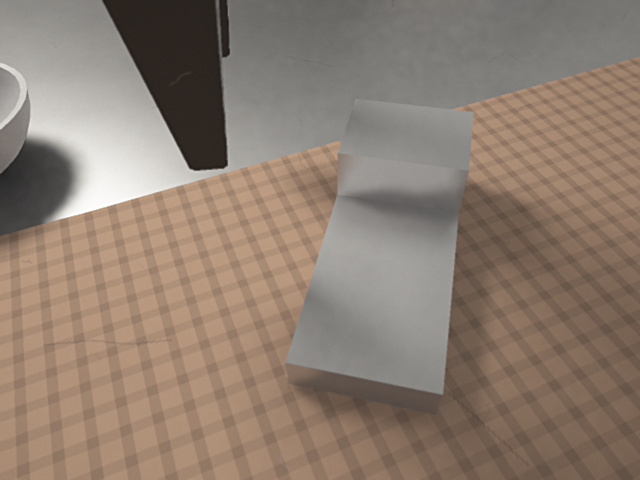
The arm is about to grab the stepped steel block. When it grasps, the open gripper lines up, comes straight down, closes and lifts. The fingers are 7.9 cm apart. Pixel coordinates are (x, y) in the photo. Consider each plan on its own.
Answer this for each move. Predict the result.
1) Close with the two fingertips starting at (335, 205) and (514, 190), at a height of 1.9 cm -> It slips out as the fingers close.
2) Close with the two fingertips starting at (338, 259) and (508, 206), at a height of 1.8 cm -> A finger catches its edge, and pushes it aside.
